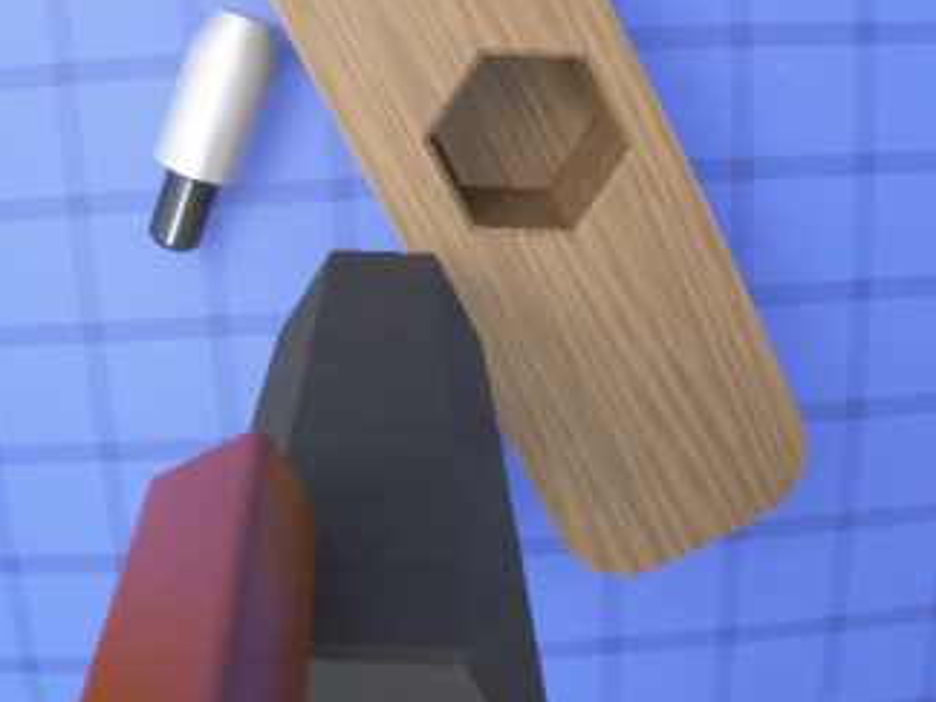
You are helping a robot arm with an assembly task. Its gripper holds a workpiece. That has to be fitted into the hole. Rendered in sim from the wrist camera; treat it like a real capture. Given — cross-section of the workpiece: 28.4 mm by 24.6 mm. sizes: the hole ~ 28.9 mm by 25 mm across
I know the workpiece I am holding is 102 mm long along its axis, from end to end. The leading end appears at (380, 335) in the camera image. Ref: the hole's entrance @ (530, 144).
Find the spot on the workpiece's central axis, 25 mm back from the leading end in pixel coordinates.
(376, 398)
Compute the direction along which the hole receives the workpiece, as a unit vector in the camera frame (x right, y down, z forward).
[0.03, -0.25, 0.97]
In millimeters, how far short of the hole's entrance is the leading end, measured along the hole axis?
Unclear from nearly end-on: roughly 1 to 20 mm. A side view would help.
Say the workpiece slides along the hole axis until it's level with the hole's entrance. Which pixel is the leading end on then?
(380, 318)
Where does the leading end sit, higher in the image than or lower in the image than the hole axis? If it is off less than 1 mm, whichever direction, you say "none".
Lower
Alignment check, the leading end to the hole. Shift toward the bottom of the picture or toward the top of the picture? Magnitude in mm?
26 mm up
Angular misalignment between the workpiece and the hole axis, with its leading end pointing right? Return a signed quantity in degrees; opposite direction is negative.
0
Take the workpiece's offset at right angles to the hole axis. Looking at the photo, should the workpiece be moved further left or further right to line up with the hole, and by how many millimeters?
Further right, 21 mm
